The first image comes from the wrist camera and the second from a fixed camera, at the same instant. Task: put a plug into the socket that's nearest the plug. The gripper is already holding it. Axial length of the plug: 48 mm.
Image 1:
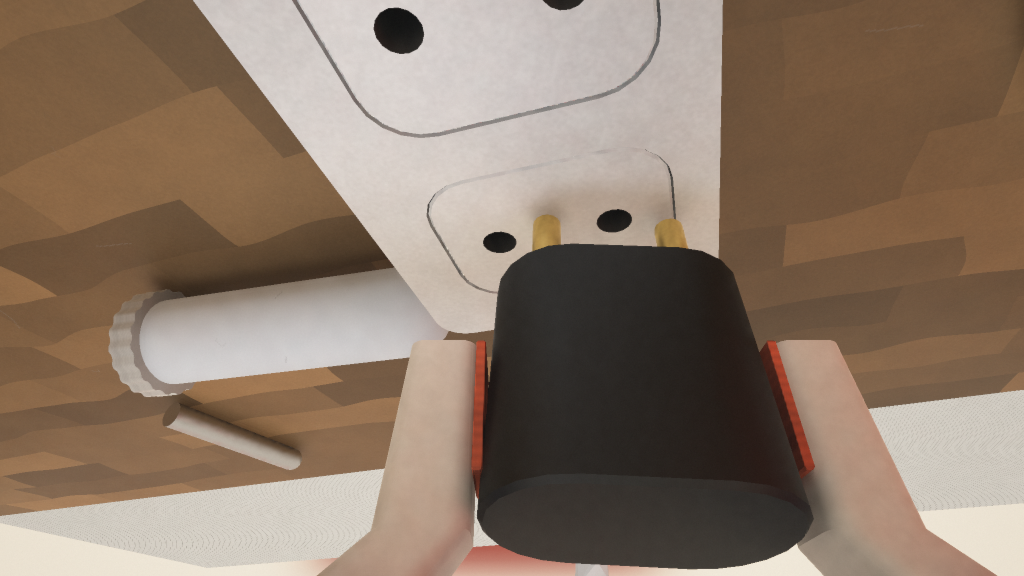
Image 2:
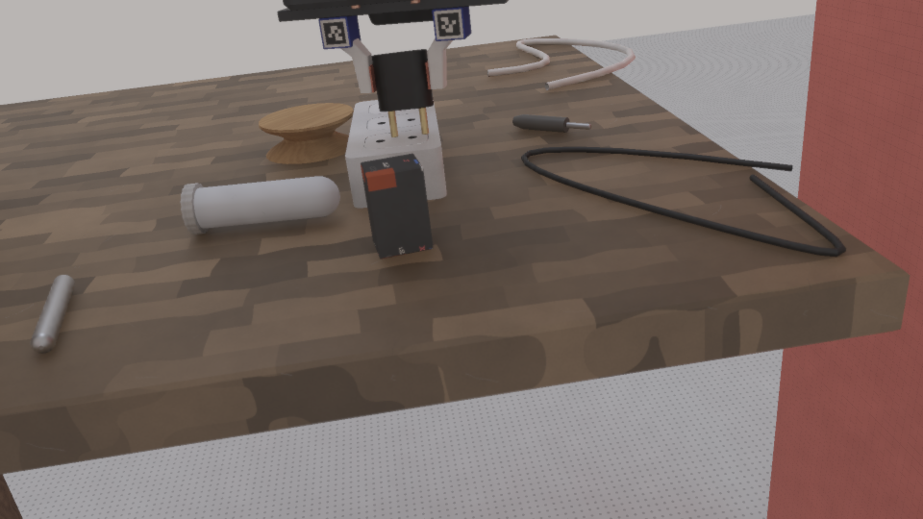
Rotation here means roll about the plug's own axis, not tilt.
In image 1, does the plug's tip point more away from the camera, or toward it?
Away

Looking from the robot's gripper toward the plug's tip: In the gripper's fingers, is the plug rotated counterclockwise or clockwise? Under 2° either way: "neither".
neither
